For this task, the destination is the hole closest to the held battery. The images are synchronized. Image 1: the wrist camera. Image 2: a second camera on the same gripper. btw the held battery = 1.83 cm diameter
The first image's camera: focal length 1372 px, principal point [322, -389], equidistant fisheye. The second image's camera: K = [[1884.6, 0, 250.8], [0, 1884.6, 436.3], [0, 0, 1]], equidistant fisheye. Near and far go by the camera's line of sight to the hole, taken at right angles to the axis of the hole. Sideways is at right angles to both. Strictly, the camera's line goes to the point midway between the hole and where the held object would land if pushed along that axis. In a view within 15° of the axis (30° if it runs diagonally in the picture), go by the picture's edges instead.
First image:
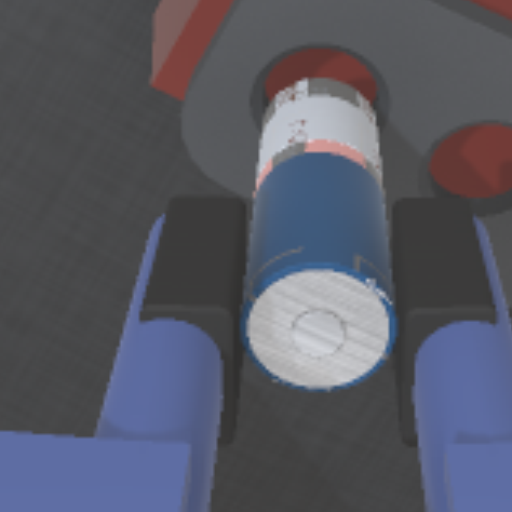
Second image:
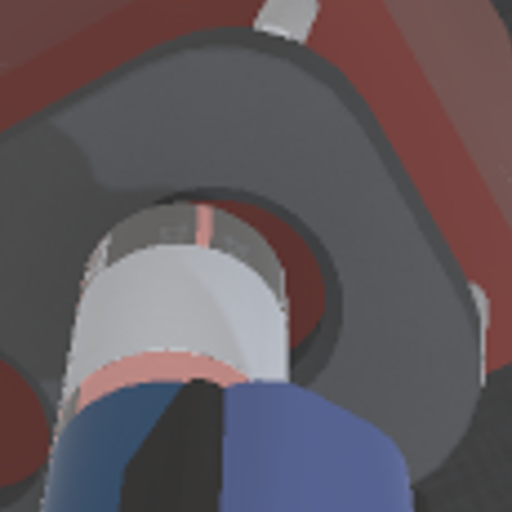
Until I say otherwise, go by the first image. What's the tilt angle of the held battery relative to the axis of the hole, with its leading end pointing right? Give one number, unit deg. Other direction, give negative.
-1
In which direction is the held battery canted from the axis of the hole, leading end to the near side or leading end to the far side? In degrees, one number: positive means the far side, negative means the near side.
9
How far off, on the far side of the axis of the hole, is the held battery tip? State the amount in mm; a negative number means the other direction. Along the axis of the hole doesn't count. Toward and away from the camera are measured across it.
3.4
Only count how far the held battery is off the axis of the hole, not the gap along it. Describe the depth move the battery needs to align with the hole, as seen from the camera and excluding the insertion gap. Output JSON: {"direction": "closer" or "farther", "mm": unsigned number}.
{"direction": "closer", "mm": 3.4}
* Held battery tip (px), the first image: [319, 129]
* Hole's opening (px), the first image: [320, 104]
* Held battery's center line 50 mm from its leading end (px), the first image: [318, 272]
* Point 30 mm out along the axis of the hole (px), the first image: [315, 207]
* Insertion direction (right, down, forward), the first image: [0.02, -0.17, 0.99]
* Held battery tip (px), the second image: [184, 293]
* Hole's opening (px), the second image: [220, 304]
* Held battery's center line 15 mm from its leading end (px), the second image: [177, 377]
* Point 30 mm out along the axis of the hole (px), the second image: [162, 451]
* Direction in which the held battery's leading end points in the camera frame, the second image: [0.01, -0.53, 0.85]
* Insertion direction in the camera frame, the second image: [0.13, -0.44, 0.89]
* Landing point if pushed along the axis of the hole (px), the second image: [188, 283]
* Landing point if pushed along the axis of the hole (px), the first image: [320, 122]
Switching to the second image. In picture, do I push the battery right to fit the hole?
Yes
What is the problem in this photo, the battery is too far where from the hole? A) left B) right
A
